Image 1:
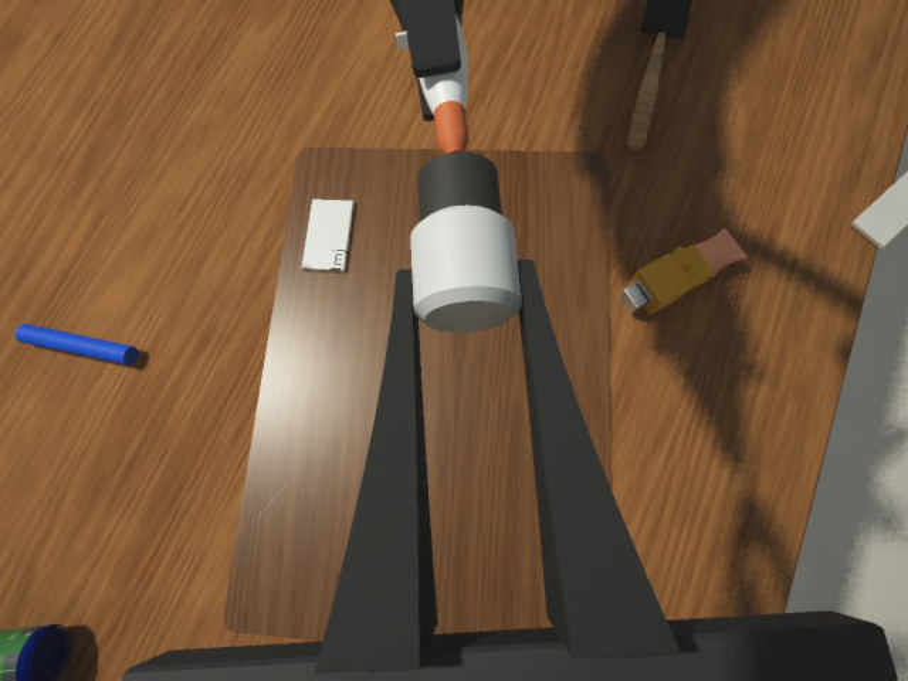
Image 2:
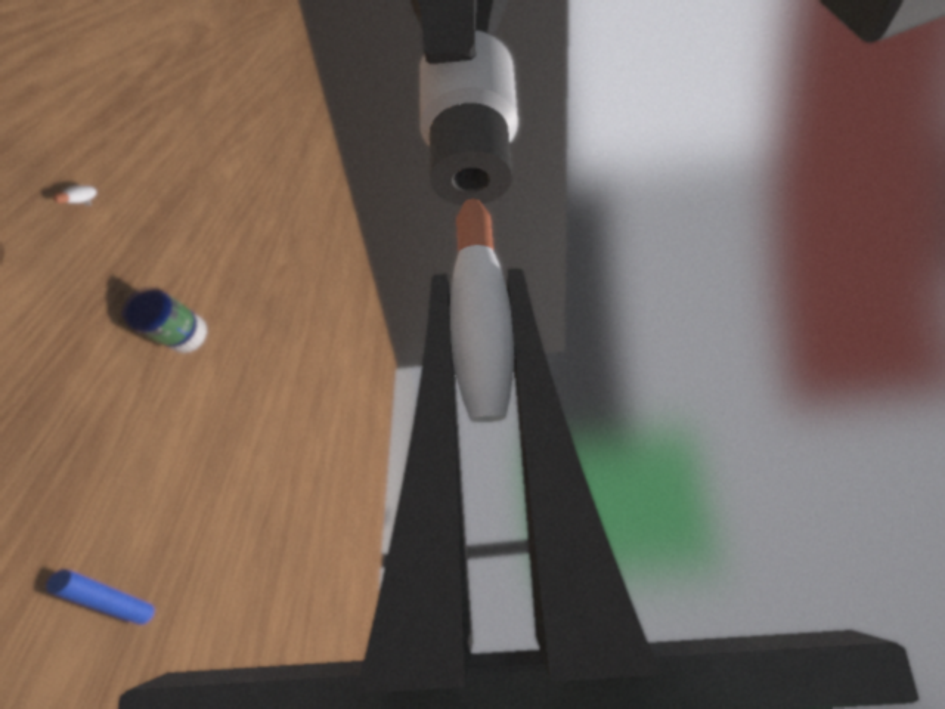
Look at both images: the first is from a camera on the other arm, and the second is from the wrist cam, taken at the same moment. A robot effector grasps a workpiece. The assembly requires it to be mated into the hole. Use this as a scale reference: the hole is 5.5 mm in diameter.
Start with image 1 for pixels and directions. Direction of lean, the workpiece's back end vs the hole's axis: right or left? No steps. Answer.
Left
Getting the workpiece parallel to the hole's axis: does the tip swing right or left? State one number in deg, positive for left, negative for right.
3.3
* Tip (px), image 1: x=455, y=155
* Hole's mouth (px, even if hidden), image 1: x=457, y=178
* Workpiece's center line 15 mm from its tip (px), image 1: x=444, y=81
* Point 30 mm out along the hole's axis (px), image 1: x=446, y=35
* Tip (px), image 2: x=472, y=203
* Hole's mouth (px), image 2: x=471, y=180
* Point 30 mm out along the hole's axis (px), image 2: x=478, y=360
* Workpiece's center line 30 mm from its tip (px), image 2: x=486, y=393
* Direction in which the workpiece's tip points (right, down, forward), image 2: [-0.06, -0.95, 0.31]
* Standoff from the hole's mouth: 4.3 mm
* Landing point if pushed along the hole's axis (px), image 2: x=471, y=180
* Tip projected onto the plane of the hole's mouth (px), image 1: x=457, y=178
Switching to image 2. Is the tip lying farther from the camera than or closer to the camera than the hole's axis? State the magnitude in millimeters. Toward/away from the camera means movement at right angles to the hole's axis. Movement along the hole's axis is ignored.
Farther, 0.1 mm
